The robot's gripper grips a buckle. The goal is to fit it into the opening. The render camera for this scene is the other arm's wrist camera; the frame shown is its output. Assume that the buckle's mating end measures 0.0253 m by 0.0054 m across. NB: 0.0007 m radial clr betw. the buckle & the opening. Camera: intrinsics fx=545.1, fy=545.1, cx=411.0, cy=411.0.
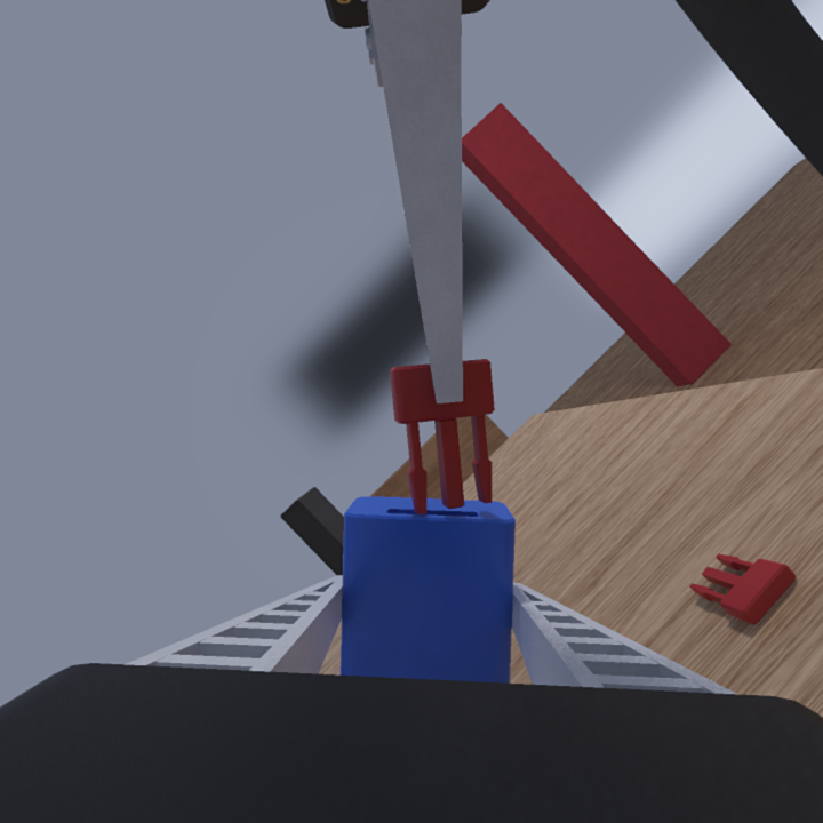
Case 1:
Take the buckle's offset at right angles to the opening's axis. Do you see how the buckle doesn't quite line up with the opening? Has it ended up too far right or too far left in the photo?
It's ended up too far right.
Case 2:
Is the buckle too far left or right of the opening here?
right
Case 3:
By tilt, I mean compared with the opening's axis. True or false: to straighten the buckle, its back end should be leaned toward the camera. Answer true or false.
false
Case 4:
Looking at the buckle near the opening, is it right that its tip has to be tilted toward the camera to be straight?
Yes
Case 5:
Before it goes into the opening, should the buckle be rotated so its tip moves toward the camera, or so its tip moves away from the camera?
It should be rotated so its tip moves toward the camera.
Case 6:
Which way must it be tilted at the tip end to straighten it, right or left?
left
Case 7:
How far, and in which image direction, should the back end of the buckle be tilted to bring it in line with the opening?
7° to the right
